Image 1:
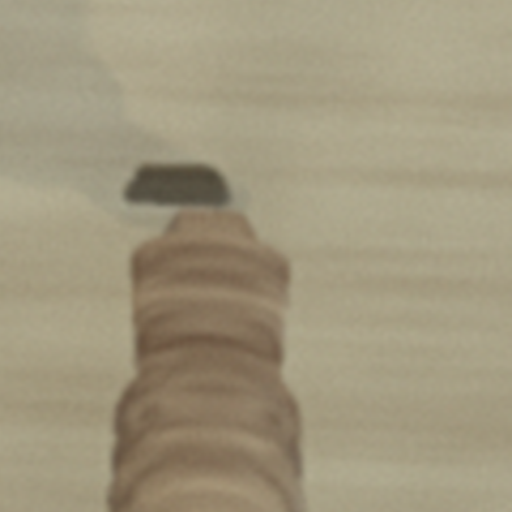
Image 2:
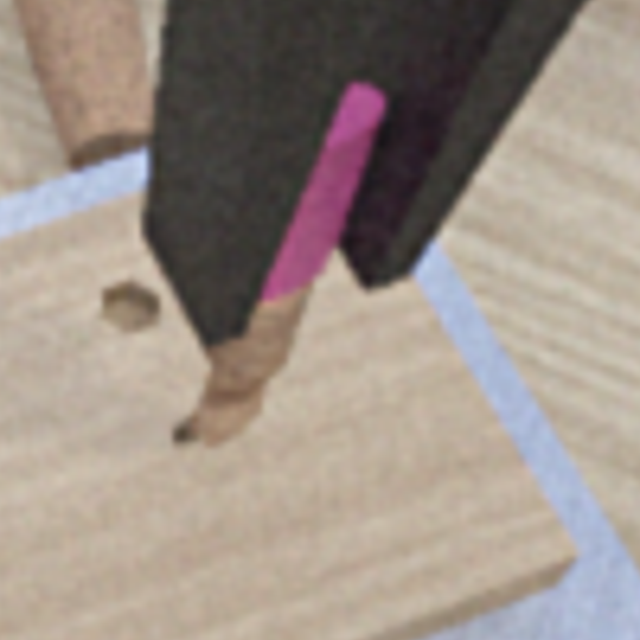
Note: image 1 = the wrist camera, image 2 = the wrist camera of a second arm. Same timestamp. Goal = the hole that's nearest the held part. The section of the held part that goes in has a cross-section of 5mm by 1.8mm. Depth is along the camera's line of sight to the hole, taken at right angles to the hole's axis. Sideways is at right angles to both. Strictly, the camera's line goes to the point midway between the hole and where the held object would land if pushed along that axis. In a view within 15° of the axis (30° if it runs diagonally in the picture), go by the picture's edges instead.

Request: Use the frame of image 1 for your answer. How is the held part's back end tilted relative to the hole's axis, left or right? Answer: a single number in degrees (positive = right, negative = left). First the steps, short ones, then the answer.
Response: Tip at (210, 223)
20 mm back along its center line: (207, 415)
If it were straight, that would be at (225, 415)
The difference has a component of 18.3 px left
At about 21.34 px/mm, that's 18.3 / 21.34 = 0.9 mm
Its back end leans asin(0.9 / 20) = 3° that way, so its tip points right
So: -3

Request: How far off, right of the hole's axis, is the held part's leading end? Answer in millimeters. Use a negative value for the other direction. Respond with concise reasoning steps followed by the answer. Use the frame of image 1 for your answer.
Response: Tip at (210, 223), hole at (177, 188)
Gap along the axis ≈ 0.3 mm
Pushed straight in, it lands at (210, 221)
Its miss has a component of 31.2 px right
Scale that way ≈ 18.84 px/mm
Offset = 31.2 / 18.84 = 1.7 mm
So: 1.7

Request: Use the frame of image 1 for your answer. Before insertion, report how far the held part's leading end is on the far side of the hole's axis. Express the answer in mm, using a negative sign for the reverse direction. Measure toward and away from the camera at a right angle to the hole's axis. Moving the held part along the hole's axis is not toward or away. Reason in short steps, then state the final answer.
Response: Image 1: tip at (210, 223), hole at (177, 188)
Image 2: tip at (219, 436), hole at (195, 428)
Let g be the gap along the axis, d the offset away from image 1's camera, and s the offset to the right in image 1
s ≈ 1.7 mm
In image 1 it looks 2.0 mm out along the axis: 0.43 g + 0.9 d - 0.01 s = 2.0
In image 2 it looks 0.1 mm out along the axis: 0.48 g - 0.56 d + 0.68 s = 0.1
Solving: g = 0.3 mm, d = 2.1 mm
So: 2.1
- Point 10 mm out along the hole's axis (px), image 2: (210, 385)
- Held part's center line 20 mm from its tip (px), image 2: (245, 351)
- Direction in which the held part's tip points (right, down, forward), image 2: [0.03, 0.47, 0.88]
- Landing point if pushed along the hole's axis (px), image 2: (219, 437)
